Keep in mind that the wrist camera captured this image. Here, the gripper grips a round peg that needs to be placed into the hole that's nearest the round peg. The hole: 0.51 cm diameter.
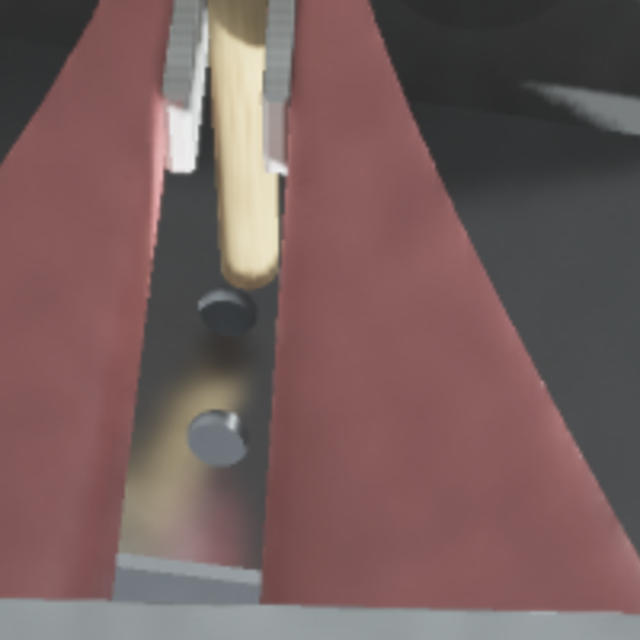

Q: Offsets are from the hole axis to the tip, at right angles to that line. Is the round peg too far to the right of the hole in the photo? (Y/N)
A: Y
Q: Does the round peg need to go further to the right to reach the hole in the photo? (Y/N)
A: N
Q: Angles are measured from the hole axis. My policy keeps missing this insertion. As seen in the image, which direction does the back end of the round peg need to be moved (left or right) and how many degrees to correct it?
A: Right, 11 degrees
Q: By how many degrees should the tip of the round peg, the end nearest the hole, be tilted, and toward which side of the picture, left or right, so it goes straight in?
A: 11° to the left
